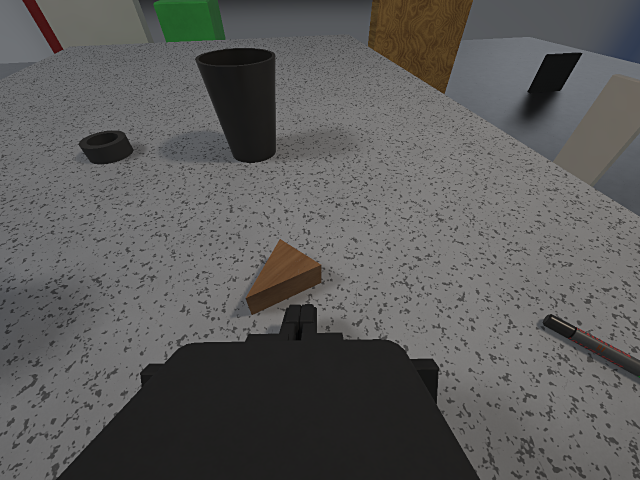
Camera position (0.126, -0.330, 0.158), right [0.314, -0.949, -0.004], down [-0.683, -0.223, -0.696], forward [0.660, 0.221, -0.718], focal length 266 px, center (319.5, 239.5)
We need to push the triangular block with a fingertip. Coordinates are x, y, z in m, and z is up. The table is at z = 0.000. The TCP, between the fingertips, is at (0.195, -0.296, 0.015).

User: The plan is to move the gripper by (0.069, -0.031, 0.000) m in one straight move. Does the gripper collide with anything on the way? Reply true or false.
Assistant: false
